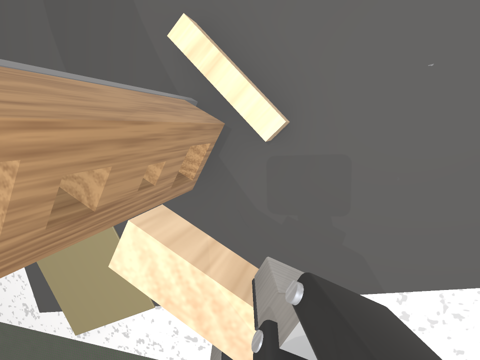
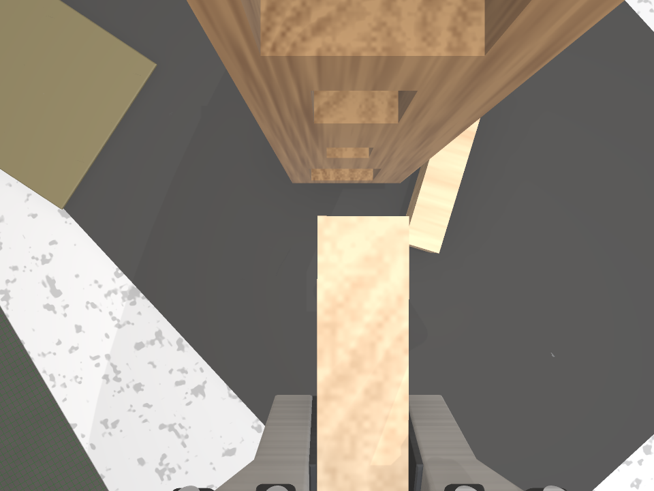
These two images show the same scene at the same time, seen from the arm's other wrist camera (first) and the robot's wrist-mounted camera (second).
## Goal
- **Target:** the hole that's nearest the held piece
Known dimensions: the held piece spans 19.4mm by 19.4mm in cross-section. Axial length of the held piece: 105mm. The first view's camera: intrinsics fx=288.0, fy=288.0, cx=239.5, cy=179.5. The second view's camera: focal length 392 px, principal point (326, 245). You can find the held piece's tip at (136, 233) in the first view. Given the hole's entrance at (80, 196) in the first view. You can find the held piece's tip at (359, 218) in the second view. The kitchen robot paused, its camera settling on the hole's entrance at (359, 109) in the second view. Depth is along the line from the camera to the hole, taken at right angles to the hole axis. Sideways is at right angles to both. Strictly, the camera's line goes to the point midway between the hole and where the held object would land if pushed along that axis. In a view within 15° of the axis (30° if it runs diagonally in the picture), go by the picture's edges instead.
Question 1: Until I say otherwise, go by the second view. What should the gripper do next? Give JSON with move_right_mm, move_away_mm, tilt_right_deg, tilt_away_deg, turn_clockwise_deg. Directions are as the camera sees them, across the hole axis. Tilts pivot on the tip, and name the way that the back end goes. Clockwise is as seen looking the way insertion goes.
{"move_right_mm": 0.0, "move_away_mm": -0.8, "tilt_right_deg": 0, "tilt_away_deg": 0, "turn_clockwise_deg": 0}
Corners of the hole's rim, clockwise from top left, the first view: (62, 175), (112, 166), (94, 212), (45, 230)
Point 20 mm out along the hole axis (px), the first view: (123, 226)
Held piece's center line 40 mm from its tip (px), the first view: (231, 300)
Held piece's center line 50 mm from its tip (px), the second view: (359, 430)
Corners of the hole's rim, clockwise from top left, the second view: (310, 90), (417, 90), (398, 123), (314, 123)
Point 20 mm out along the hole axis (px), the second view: (359, 195)
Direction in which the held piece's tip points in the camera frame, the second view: [0.00, -1.00, -0.01]
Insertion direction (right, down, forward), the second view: [0.00, -1.00, -0.01]
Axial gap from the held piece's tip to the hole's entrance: 25.5 mm
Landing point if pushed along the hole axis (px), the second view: (359, 110)
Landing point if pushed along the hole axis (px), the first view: (82, 195)
